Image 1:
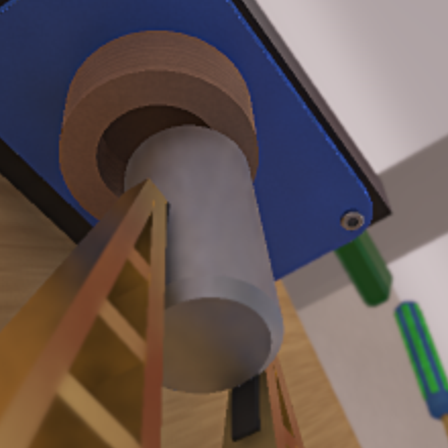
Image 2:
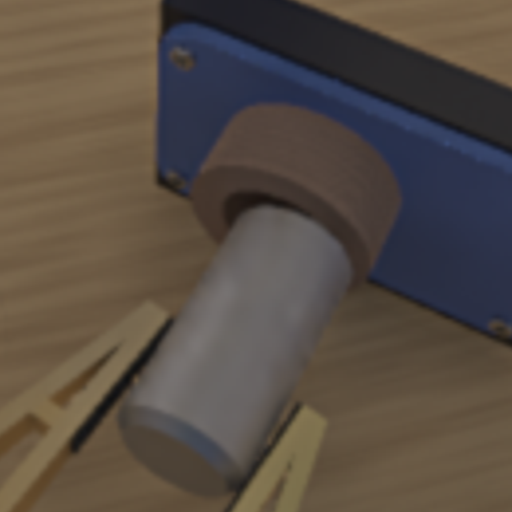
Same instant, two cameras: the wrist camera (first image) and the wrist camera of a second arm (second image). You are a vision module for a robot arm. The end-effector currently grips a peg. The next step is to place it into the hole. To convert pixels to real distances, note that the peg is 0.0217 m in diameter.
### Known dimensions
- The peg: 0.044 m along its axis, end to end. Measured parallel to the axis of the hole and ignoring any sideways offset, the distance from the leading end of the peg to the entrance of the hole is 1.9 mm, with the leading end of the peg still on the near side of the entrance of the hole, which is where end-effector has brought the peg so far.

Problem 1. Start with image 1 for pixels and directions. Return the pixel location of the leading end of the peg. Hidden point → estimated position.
(187,175)

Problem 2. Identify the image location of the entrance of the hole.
(159,160)

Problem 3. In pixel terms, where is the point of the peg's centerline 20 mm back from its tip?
(194,242)

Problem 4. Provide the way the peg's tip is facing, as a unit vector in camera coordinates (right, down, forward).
[-0.11, -0.61, 0.78]

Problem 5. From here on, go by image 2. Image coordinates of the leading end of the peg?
(297,243)

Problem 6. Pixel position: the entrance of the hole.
(277,232)

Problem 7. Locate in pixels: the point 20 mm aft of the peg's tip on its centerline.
(245,335)

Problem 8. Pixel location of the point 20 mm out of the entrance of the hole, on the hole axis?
(227,325)

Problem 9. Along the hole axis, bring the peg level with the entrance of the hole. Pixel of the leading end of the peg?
(302,234)

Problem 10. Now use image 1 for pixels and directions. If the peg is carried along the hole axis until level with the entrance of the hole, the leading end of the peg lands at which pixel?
(186,169)

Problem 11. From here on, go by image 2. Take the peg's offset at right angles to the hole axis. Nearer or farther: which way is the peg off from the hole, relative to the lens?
Nearer

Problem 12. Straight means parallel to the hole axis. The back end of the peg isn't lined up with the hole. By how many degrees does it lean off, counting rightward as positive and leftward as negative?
-2°

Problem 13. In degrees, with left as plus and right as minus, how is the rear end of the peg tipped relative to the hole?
+2°

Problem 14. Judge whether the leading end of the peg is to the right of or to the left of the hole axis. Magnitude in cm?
0.39 cm right

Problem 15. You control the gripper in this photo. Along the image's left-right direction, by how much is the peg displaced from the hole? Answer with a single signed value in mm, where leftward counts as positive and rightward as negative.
-3.9 mm

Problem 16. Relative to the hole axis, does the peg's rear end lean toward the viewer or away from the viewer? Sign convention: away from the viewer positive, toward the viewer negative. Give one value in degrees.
-3

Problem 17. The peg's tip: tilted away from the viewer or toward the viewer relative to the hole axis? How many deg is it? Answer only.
3 deg away

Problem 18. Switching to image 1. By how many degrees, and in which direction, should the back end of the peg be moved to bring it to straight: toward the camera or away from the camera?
3°, away from the camera

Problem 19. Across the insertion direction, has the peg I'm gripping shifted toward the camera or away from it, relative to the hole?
It has shifted away from the camera.

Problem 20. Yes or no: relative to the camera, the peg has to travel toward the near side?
Yes
